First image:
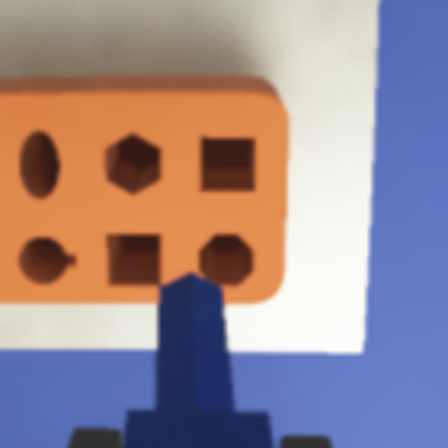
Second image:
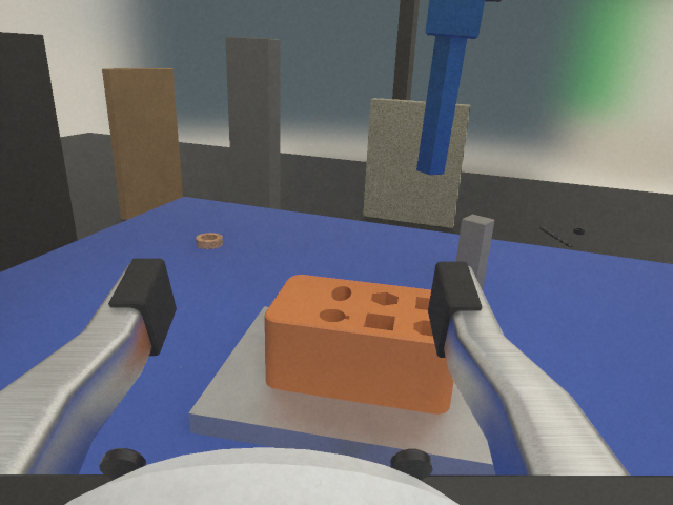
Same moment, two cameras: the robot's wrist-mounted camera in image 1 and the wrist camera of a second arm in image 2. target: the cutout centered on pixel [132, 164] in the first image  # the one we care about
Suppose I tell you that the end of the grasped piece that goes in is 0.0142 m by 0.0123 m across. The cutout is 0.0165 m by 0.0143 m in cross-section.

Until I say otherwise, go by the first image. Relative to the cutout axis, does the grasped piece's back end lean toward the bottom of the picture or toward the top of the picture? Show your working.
Tip at (190, 304)
50 mm back along its center line: (194, 443)
If it were straight, that would be at (181, 405)
The difference has a component of 38.9 px toward the bottom of the picture
At about 6.17 px/mm, that's 38.9 / 6.17 = 6.3 mm
Its back end leans asin(6.3 / 50) = 7° that way, so its tip points toward the top of the picture
Final answer: Down

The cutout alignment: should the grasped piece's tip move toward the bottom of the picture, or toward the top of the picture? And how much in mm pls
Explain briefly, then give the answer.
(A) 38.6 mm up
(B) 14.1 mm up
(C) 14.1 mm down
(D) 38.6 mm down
Tip at (190, 304), cutout at (132, 164)
Gap along the axis ≈ 74.4 mm
Pushed straight in, it lands at (197, 217)
Its miss has a component of 54.3 px toward the bottom of the picture
Scale that way ≈ 3.85 px/mm
Offset = 54.3 / 3.85 = 14.1 mm
Final answer: B

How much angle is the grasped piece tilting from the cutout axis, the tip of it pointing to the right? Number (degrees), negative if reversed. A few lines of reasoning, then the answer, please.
Tip at (190, 304)
50 mm back along its center line: (194, 443)
If it were straight, that would be at (181, 405)
The difference has a component of 12.4 px to the right
At about 6.73 px/mm, that's 12.4 / 6.73 = 1.8 mm
Its back end leans asin(1.8 / 50) = 2° that way, so its tip points to the left
Final answer: -2

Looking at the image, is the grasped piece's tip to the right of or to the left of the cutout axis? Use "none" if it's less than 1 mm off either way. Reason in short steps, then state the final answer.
Tip at (190, 304), cutout at (132, 164)
Gap along the axis ≈ 74.4 mm
Pushed straight in, it lands at (197, 217)
Its miss has a component of 64.0 px to the right
Scale that way ≈ 3.95 px/mm
Offset = 64.0 / 3.95 = 16.2 mm
Final answer: Right

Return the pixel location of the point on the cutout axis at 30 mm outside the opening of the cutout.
(122, 187)

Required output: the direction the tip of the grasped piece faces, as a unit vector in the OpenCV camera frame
[-0.04, -0.53, 0.85]

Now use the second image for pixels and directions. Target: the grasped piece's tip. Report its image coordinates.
(430, 170)

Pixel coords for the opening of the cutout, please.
(384, 298)

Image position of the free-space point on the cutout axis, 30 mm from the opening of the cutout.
(389, 246)

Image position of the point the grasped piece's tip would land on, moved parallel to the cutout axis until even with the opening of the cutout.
(414, 314)

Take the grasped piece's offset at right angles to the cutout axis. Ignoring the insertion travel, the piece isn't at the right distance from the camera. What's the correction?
Move it farther from the camera.
